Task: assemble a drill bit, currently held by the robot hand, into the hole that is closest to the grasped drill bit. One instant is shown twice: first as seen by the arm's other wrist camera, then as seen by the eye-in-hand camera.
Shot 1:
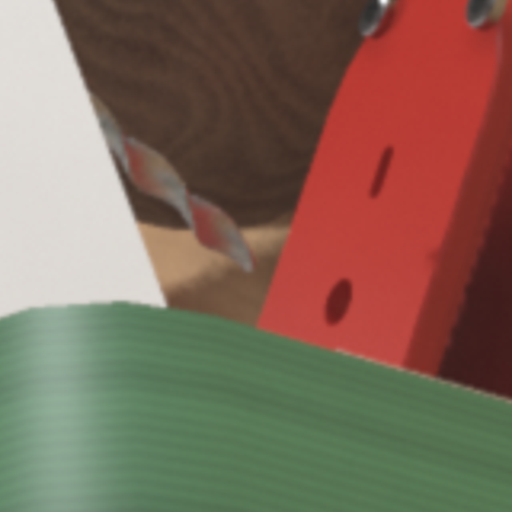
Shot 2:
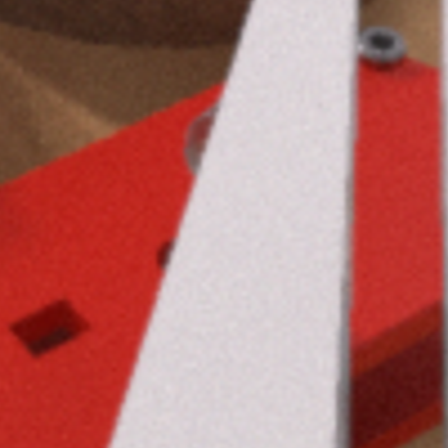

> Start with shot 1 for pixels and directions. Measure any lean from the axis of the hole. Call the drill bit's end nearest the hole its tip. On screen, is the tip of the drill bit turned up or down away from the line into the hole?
down
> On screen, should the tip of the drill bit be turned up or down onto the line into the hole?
up
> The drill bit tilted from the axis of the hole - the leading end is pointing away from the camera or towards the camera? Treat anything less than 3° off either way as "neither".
away
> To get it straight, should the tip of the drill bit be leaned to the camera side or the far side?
Lean it 12° to the camera side.
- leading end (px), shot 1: [247, 260]
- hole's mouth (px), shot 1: [338, 302]
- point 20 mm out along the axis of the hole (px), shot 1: [174, 235]
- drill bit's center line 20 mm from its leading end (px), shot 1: [124, 149]
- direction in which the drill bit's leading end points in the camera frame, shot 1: [0.68, 0.62, 0.39]
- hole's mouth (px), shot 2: [186, 258]
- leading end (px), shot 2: [194, 160]
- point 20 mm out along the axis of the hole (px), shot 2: [203, 91]
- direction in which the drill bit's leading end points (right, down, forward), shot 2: [-0.45, 0.74, 0.50]
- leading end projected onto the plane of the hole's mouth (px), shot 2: [185, 249]
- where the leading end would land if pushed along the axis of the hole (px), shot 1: [336, 296]
